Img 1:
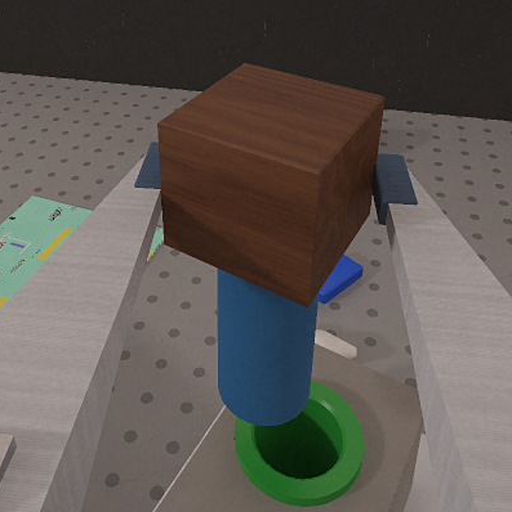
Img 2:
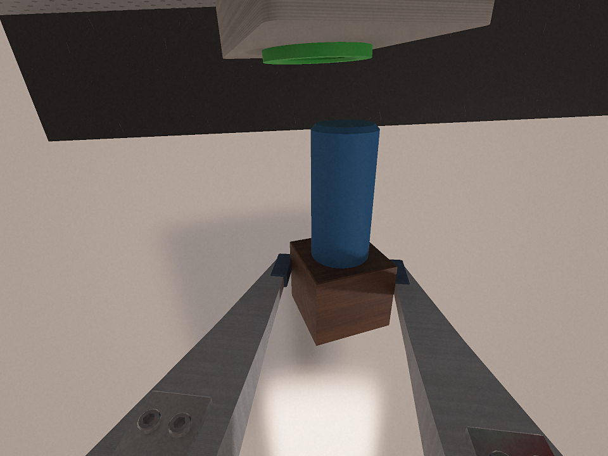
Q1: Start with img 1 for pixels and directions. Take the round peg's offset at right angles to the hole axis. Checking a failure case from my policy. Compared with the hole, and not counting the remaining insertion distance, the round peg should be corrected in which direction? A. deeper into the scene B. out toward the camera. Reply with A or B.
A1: A
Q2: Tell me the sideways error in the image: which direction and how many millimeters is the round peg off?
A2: Left, 11 mm
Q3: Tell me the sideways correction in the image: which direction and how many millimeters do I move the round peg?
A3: Right, 11 mm
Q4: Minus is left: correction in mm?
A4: 11 mm
